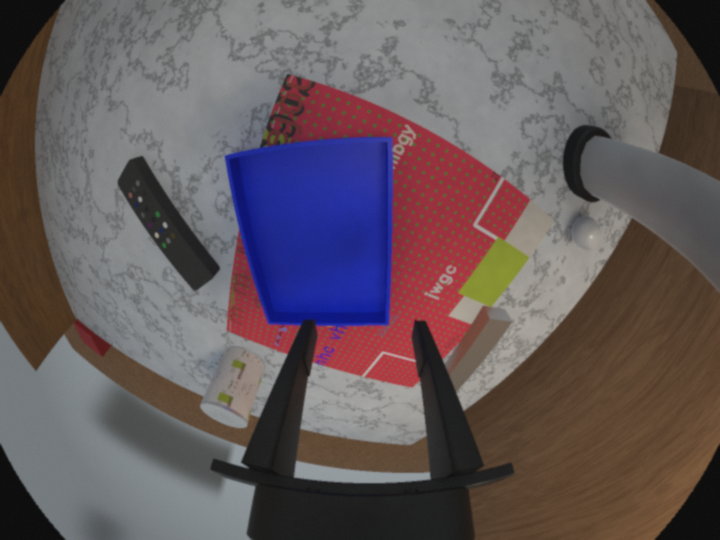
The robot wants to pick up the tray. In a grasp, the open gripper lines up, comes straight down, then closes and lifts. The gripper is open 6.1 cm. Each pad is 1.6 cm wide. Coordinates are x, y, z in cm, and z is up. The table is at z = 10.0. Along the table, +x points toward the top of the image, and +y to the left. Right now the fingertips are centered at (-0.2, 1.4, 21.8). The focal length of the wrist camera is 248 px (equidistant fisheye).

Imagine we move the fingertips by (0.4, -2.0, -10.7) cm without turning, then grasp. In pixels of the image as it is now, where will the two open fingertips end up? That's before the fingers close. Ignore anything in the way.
(354, 246) and (416, 246)

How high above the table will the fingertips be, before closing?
1.1 cm

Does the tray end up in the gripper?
Yes

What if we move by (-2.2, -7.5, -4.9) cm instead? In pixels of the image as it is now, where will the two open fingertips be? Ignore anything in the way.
(417, 305) and (482, 304)

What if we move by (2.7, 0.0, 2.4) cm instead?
(302, 323) and (427, 324)
